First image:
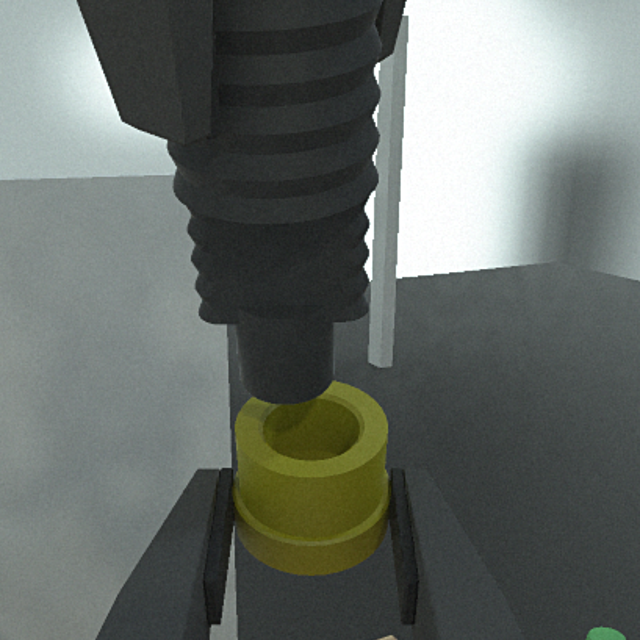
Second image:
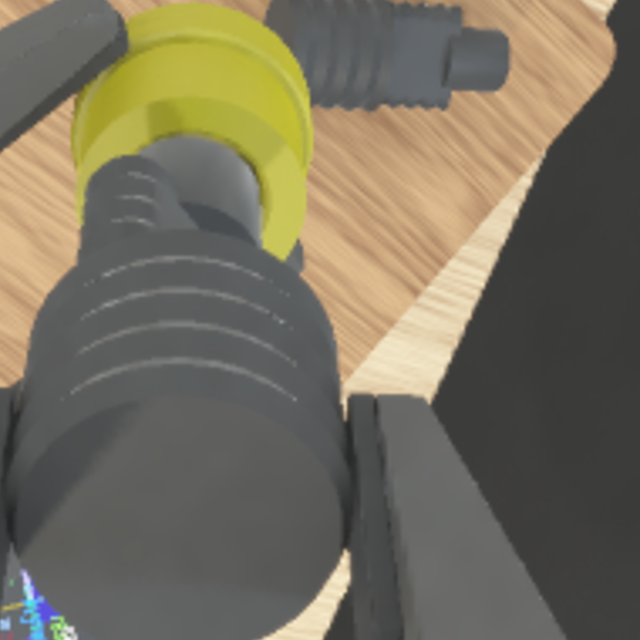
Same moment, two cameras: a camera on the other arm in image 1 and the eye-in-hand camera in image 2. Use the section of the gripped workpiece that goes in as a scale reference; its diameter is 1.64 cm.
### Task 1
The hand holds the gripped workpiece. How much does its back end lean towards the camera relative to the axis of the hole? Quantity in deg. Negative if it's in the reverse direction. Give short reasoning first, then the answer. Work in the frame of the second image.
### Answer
Leading end at (186,200)
50 mm back along its center line: (180,455)
If it were straight, that would be at (180,470)
The difference has a component of 14.2 px closer to the camera
At about 8.95 px/mm, that's 14.2 / 8.95 = 1.6 mm
Its back end leans asin(1.6 / 50) = 2° that way, so its leading end points farther from the camera
=> 2

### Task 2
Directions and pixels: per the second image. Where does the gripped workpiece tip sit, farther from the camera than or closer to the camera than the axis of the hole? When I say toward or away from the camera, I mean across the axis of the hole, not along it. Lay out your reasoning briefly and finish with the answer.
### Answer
The second image: leading end at (186,200), hole at (190,202)
The first image: leading end at (287,377), hole at (311,424)
Let g be the gap along the axis, d the offset away from the second image's camera, and s the offset to the right in the second image
s ≈ -0.5 mm
In the second image it looks -0.3 mm out along the axis: 0.48 g + 0.88 d = -0.3
In the first image it looks 8.2 mm out along the axis: 0.77 g - 0.41 d + 0.5 s = 8.2
Solving: g = 8.4 mm, d = -4.9 mm
=> closer
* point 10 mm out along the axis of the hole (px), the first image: (311,379)
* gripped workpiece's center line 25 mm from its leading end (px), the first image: (279,243)
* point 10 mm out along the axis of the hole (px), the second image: (190,245)
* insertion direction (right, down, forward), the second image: [-0.01, -0.59, 0.81]
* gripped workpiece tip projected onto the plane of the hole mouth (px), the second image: (187,165)
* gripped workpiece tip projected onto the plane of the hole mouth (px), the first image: (288,415)
